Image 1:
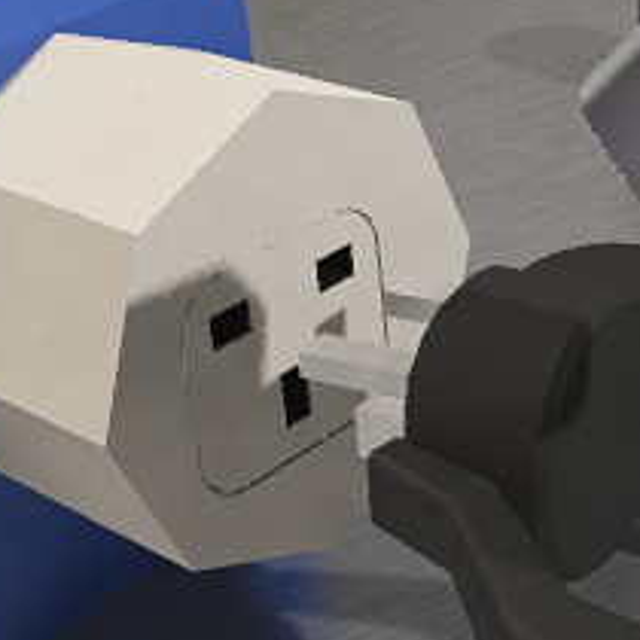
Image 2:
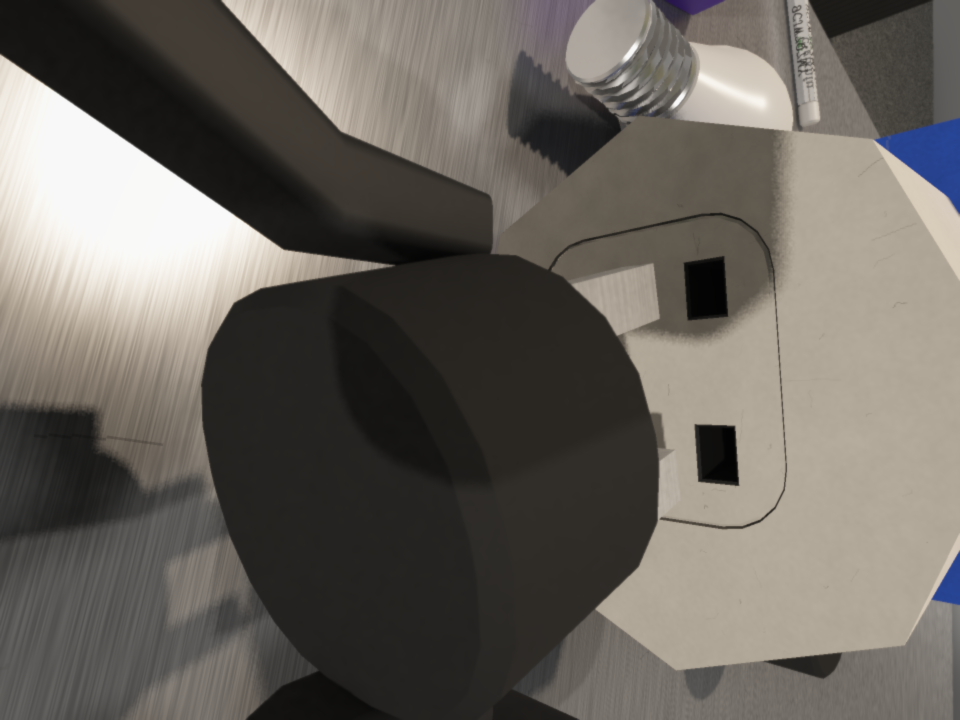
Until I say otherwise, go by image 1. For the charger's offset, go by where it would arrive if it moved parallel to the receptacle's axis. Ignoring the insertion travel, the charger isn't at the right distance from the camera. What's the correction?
Bring it closer to the camera.

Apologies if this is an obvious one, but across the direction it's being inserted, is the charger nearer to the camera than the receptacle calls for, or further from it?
further

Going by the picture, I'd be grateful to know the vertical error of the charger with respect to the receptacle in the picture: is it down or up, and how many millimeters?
Down, 0.7 mm

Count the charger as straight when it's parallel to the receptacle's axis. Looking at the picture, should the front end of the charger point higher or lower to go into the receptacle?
higher

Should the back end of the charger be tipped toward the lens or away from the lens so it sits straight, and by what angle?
Toward the lens, 8°

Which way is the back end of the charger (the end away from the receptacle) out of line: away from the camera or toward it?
Away from the camera

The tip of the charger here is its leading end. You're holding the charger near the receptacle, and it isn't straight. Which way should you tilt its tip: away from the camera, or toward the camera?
away

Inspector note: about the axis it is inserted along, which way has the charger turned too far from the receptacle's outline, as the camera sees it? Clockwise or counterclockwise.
clockwise

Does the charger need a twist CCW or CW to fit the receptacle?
It needs a 2° twist CCW.
